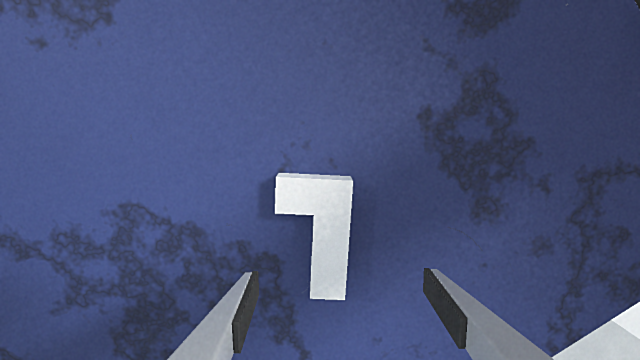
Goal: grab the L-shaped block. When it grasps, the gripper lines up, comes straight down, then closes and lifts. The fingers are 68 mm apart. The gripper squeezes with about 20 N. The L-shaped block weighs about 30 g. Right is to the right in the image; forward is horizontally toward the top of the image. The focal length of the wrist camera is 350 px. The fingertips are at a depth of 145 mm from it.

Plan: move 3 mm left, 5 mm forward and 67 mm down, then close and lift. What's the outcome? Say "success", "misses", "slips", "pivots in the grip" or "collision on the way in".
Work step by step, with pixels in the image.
Open fingertips: (270, 223) and (383, 221)
Their height above the table: 11 mm
Way in: clear.
The fingers overlap it by 5 mm from their tips.
Width at the pads: 21 mm
Once gripped, the pads press on it head-on.
Weight: about 30 g
Center of mass: (322, 226), 6 mm horizontally from the middle of where it's gripped
The pads can hold that.
Answer: success
